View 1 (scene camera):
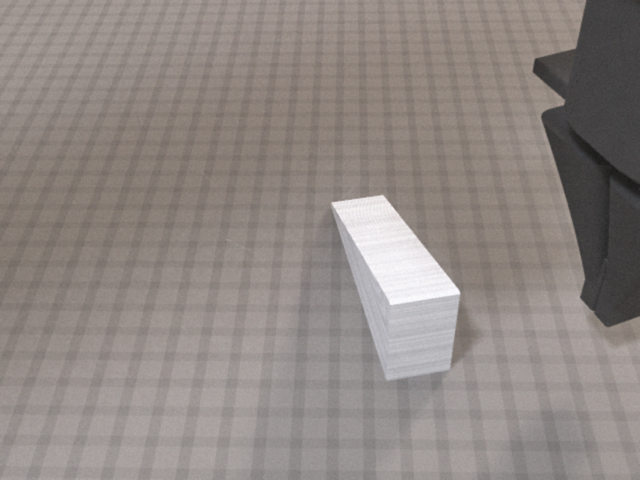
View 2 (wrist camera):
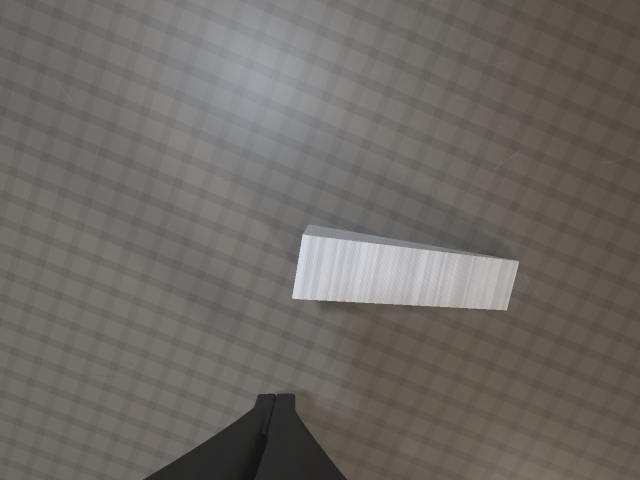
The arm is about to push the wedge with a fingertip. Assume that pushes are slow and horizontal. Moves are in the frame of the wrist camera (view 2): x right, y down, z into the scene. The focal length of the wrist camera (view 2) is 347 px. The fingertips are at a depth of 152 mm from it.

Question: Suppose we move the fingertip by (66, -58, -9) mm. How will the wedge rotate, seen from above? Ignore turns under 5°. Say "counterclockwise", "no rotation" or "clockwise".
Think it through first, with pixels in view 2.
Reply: The push goes from (277, 411) to (434, 283).
In view 2, it goes mostly right.
The center of mass is at (382, 267).
The push's line passes below the center of mass.
Pushing right, below the center of mass, turns it counterclockwise.
Answer: counterclockwise
